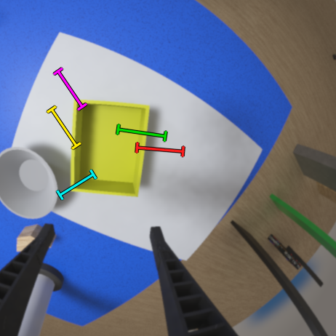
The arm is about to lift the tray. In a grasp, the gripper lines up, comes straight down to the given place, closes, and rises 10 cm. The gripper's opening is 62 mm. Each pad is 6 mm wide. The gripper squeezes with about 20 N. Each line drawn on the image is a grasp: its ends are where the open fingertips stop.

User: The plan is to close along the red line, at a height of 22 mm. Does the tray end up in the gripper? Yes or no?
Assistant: Yes
